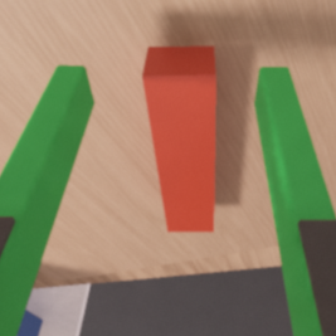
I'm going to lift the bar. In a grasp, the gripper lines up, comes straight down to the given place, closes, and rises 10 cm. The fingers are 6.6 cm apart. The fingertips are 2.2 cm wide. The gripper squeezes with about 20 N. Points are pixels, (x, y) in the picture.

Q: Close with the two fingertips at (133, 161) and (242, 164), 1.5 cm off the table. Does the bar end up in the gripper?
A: Yes.
